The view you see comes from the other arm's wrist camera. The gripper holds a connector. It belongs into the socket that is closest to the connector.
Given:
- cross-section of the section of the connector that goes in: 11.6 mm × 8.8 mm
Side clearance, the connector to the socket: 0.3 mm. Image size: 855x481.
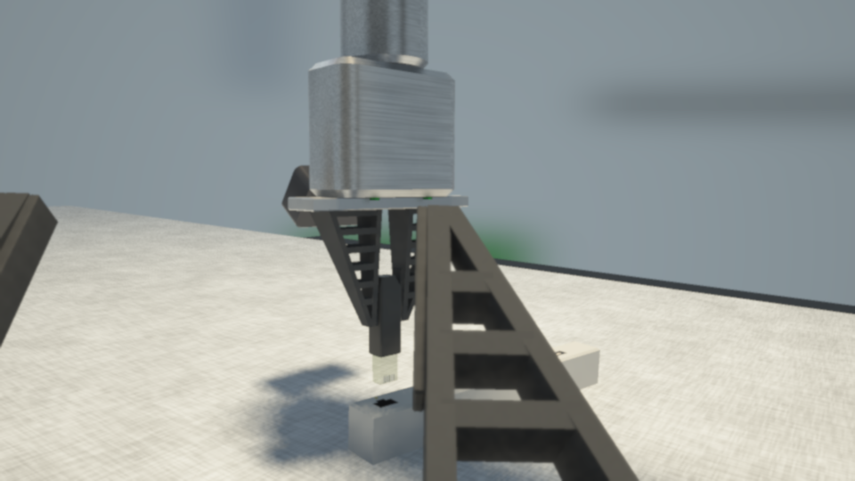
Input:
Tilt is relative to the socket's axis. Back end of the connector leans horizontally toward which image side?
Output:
Left
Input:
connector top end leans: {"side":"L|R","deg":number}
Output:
{"side":"L","deg":2}
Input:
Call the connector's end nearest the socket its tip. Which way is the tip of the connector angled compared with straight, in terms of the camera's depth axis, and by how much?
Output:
Toward the camera, 2°
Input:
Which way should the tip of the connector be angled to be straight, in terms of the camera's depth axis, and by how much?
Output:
Away from the camera, 2°
